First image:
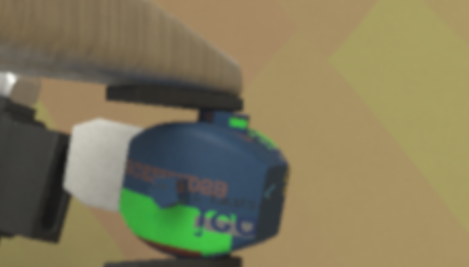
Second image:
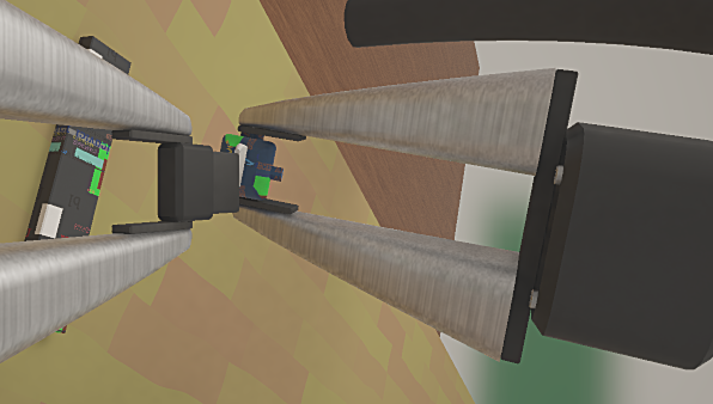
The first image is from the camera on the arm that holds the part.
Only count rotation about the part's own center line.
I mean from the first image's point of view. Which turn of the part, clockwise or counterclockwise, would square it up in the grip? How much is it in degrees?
clockwise, 4 degrees
